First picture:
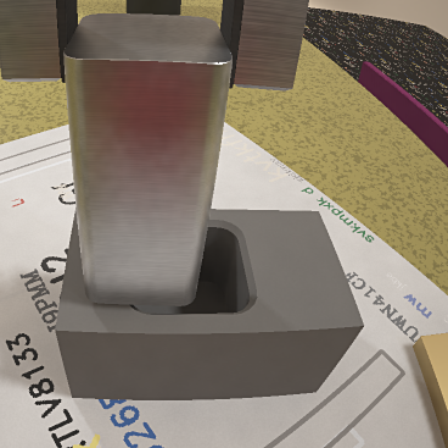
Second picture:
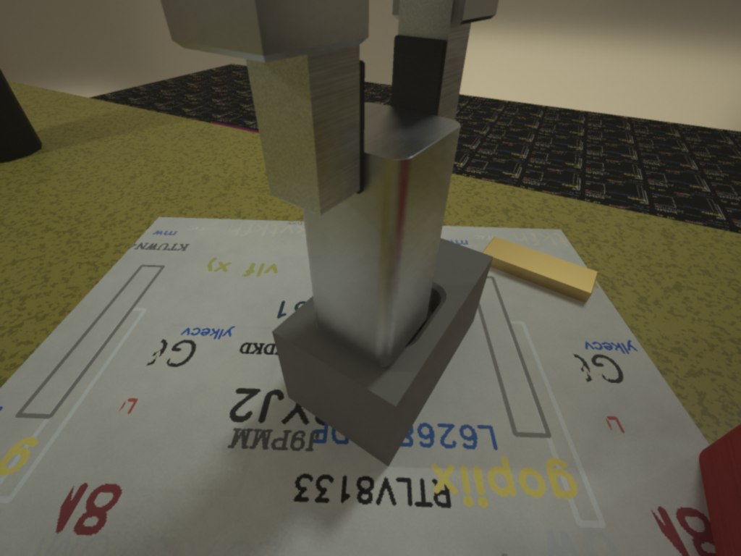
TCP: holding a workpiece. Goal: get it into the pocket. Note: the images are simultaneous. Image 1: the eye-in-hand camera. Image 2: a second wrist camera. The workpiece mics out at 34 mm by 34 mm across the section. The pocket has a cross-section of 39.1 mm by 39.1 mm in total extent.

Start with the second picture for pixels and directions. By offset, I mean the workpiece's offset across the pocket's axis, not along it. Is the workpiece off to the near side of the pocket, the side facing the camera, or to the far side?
near
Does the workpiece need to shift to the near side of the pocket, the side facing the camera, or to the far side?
far
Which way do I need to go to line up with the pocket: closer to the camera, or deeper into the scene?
Deeper into the scene.
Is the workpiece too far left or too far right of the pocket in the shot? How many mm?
Left, 5.5 mm
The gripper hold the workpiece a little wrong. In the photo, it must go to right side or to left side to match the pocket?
Right side
